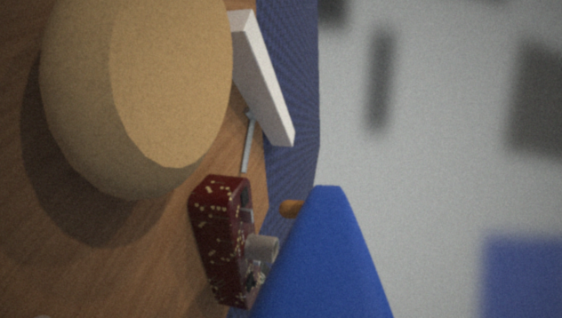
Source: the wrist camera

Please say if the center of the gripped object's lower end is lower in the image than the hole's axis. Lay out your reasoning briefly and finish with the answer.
Leading end at (279, 208), hole at (275, 250)
Gap along the axis ≈ 2.7 mm
Pushed straight in, it lands at (273, 208)
Its miss has a component of 41.6 px up in the image
Scale that way ≈ 1.97 px/mm
Offset = 41.6 / 1.97 = 21.1 mm
So: no
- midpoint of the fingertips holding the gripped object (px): (326, 205)
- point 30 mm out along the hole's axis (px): (331, 257)
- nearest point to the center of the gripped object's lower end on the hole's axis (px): (280, 251)
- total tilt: 5 degrees
